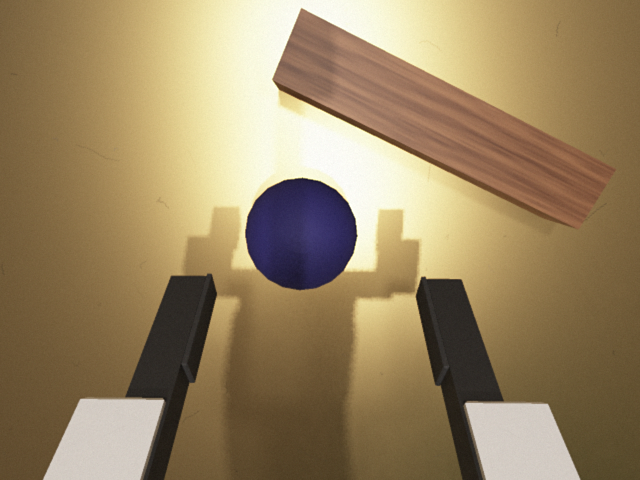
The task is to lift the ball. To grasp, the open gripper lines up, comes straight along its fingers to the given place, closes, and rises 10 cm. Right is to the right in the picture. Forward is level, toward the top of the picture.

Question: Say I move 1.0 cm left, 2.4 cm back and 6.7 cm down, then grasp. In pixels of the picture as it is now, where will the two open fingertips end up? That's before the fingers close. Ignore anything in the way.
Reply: (230, 283) and (367, 285)

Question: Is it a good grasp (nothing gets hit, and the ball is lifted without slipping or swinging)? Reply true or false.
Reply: false

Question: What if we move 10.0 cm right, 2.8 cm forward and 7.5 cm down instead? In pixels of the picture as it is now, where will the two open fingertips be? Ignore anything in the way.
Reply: (428, 189) and (567, 191)

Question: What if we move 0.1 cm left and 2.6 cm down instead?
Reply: (227, 263) and (400, 265)

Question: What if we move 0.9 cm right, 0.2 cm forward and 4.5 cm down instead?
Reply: (257, 248) and (414, 250)

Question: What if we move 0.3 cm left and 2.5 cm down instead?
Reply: (222, 264) and (396, 266)
